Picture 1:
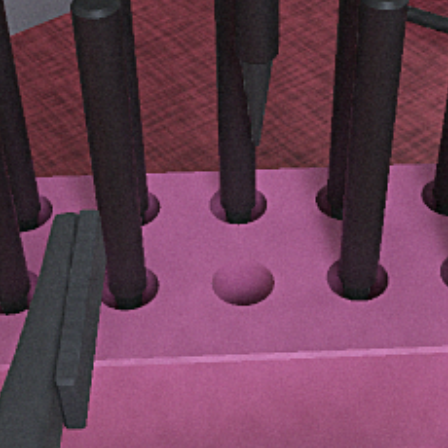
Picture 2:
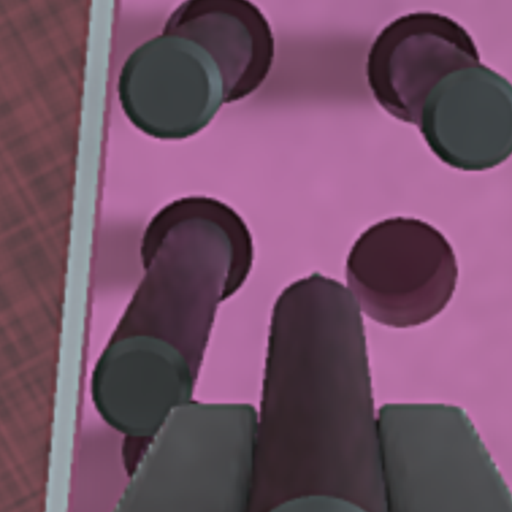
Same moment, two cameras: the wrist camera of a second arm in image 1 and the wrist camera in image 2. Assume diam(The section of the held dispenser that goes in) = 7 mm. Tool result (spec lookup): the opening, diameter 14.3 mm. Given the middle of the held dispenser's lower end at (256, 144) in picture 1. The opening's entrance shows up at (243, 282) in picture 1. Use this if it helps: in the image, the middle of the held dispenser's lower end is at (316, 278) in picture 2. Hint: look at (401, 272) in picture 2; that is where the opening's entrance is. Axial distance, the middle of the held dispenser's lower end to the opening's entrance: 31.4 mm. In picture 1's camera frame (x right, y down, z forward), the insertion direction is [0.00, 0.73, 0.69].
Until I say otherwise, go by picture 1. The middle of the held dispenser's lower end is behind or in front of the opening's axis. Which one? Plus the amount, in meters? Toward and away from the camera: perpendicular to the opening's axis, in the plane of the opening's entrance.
0.0114 m behind
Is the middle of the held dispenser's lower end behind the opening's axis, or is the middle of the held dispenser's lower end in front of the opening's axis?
behind
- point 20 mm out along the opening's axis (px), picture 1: (242, 218)
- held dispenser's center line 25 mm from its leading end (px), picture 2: (316, 322)
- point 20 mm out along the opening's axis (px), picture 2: (409, 301)
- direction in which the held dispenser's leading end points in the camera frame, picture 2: [0.00, -0.10, 1.00]
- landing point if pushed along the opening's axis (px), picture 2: (316, 235)
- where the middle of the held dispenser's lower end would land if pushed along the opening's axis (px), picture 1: (256, 246)
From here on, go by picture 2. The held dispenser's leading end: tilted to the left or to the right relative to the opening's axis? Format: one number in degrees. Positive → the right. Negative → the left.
0
